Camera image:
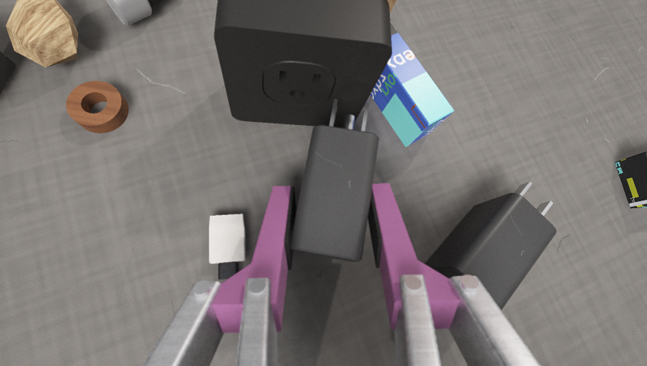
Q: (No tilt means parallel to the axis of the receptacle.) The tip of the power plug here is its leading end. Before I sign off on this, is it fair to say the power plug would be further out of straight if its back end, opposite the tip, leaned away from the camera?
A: Yes
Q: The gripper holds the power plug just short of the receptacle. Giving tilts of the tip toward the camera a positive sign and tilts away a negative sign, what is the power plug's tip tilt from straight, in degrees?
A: +2°
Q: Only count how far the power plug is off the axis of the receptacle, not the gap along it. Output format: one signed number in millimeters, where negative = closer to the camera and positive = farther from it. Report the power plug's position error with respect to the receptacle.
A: 11.6
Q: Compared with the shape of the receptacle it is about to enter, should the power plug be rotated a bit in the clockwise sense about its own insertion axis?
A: Yes
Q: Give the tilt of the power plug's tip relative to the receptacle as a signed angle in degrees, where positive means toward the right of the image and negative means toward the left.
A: +10°
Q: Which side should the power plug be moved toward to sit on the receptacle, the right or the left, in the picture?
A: left
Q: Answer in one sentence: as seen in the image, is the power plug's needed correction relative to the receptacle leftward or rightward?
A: Its needed correction is leftward.
